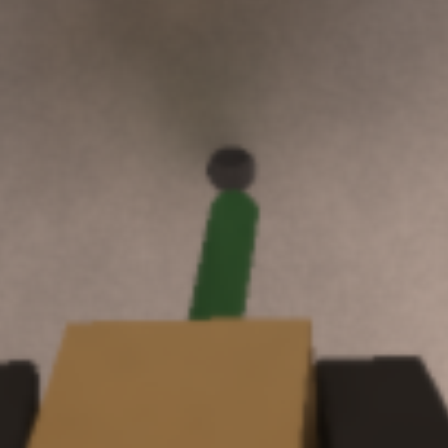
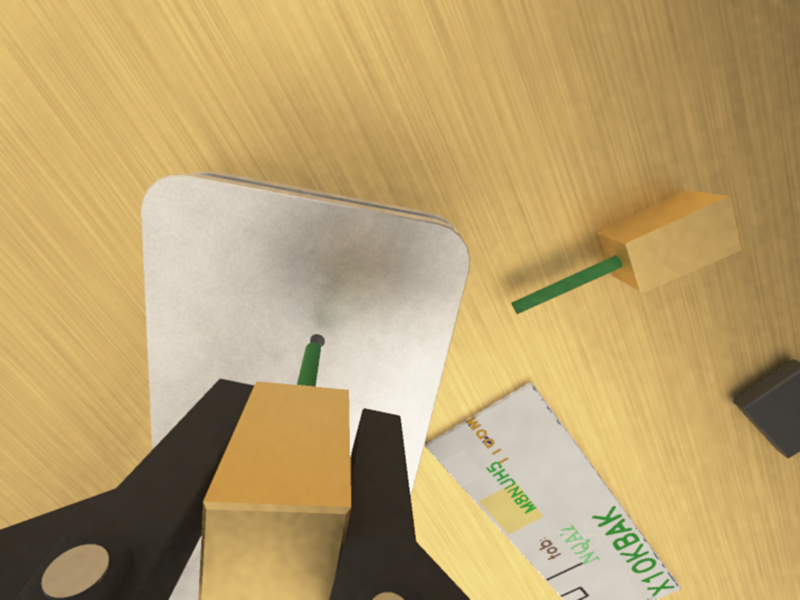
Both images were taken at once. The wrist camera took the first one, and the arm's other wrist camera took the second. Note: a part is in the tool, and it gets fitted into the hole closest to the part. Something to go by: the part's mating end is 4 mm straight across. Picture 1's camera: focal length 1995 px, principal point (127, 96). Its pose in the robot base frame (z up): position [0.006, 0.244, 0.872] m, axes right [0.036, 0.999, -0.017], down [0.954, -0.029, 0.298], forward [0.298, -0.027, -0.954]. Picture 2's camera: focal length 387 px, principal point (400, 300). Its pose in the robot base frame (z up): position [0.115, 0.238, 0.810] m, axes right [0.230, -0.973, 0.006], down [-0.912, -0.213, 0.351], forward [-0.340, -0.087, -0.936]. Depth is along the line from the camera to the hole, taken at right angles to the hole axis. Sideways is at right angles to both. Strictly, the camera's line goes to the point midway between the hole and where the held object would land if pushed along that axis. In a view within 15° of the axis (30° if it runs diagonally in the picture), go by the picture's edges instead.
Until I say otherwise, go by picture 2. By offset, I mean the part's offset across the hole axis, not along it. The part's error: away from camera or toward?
Toward the camera.

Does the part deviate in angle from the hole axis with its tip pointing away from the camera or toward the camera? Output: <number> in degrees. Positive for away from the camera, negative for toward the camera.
6

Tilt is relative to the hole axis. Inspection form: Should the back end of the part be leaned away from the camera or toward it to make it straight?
The back end should be leaned 6° away from the camera.
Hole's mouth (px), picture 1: (232, 170)
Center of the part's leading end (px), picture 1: (234, 212)
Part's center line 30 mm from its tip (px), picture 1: (201, 404)
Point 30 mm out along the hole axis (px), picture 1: (246, 312)
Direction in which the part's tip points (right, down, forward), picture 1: [0.12, -0.38, 0.92]
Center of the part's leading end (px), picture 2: (313, 349)
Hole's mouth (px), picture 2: (317, 340)
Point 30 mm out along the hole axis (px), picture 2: (289, 406)
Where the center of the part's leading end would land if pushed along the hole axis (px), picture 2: (318, 337)
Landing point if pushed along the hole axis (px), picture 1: (231, 182)
